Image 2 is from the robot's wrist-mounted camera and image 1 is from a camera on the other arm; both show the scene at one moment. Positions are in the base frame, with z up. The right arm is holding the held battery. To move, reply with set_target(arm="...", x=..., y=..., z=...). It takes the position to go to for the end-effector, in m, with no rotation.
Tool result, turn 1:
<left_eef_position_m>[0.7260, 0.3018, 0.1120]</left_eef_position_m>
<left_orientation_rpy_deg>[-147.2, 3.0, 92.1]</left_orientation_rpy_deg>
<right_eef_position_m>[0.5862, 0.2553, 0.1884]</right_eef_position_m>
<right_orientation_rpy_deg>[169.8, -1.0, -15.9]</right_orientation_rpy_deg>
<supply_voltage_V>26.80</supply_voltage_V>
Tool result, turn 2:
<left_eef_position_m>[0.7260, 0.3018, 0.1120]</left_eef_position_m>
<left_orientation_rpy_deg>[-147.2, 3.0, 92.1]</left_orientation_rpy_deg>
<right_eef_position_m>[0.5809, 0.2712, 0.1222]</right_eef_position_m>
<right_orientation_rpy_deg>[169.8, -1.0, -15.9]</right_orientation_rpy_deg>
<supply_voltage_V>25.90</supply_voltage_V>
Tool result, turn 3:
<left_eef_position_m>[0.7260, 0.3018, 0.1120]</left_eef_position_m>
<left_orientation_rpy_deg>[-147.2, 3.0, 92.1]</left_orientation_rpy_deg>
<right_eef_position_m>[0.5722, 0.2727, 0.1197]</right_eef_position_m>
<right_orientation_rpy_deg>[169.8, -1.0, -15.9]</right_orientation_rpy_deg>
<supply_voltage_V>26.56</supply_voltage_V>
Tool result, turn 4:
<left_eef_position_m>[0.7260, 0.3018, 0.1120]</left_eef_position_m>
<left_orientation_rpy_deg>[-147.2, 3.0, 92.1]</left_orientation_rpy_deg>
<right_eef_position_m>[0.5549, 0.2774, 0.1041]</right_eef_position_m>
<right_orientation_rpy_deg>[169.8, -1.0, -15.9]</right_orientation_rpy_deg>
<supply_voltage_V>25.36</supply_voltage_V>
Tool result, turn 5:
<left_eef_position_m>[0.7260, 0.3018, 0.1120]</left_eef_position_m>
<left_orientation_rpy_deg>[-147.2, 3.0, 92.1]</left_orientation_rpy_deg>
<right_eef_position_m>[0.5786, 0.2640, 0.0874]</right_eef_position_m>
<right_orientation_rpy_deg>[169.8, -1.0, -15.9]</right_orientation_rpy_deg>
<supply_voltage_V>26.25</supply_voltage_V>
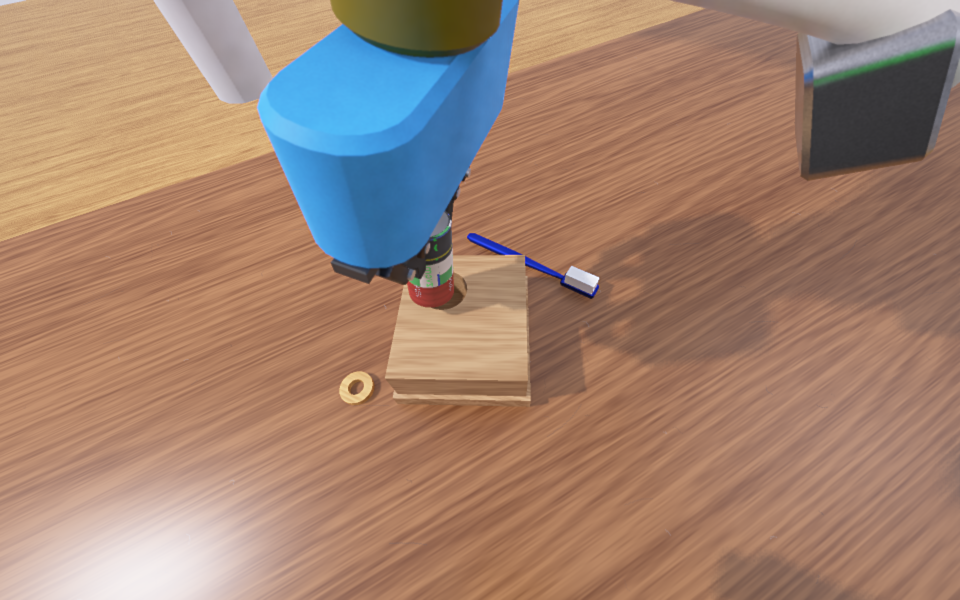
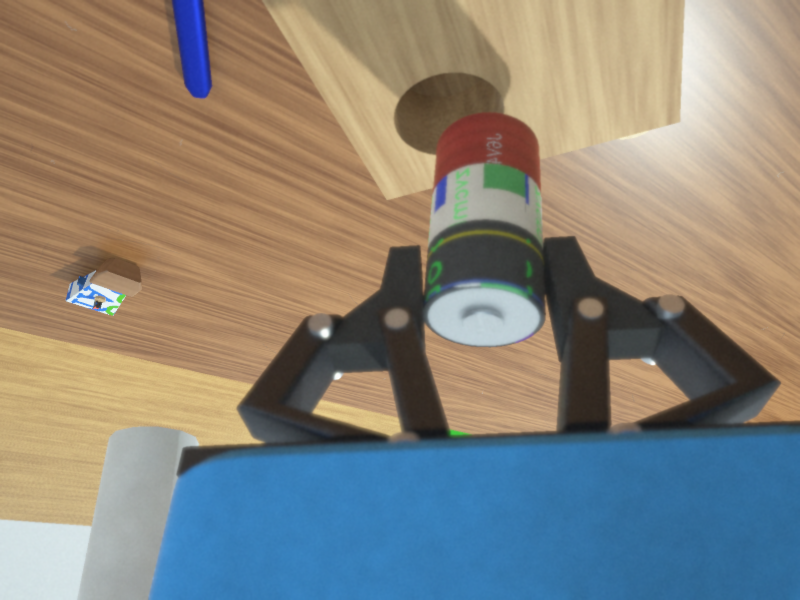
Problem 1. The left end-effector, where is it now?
[0.7260, 0.3018, 0.1120]
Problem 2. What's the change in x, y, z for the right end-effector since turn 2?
[-0.0023, -0.0072, -0.0348]
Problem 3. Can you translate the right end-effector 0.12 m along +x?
set_target(arm="right", x=0.6986, y=0.2640, z=0.0874)
